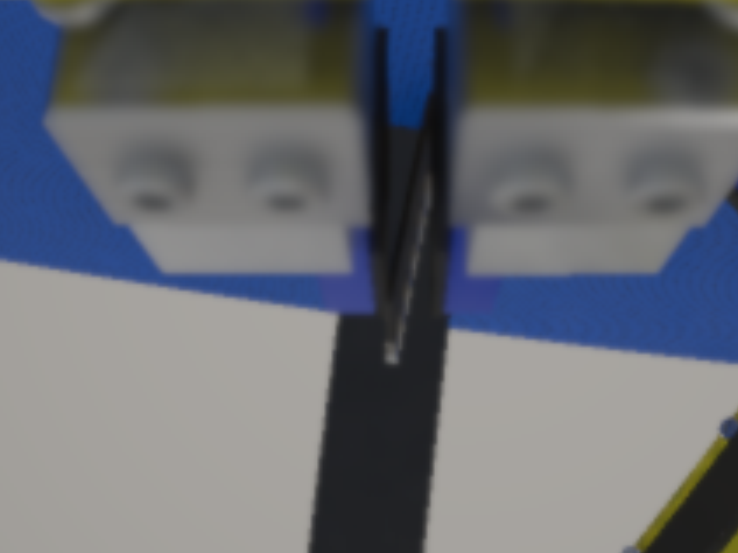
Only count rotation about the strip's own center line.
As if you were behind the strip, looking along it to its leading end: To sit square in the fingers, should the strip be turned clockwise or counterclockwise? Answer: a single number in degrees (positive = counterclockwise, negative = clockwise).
11
